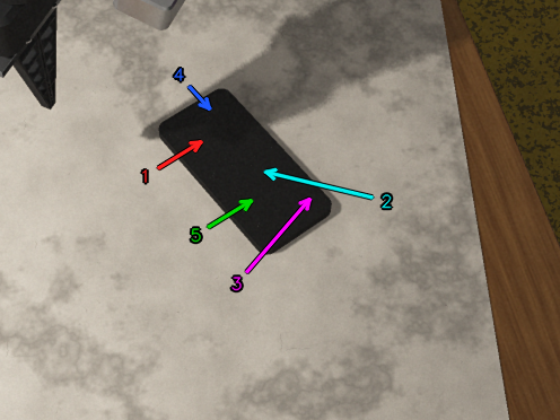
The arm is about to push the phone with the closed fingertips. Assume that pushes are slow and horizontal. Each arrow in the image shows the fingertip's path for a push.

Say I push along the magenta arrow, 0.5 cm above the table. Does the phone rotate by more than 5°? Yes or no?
Yes
